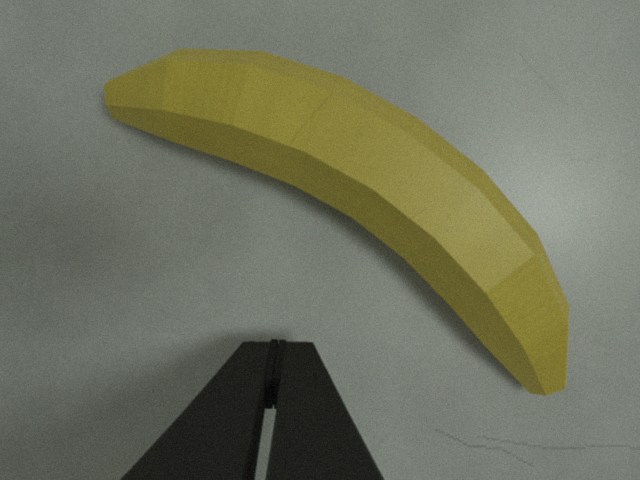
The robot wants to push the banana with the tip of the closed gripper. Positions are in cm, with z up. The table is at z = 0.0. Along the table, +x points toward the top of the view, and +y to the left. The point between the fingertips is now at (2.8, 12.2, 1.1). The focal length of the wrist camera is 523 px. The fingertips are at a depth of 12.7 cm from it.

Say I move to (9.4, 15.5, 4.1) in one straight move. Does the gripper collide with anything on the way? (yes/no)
no

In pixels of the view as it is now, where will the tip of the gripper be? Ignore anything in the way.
(80, 36)

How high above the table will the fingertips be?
4.1 cm

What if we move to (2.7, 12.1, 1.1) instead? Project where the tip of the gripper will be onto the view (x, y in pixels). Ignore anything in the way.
(282, 359)

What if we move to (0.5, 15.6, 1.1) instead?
(141, 446)

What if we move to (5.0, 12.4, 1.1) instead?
(269, 262)

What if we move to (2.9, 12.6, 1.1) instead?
(262, 350)
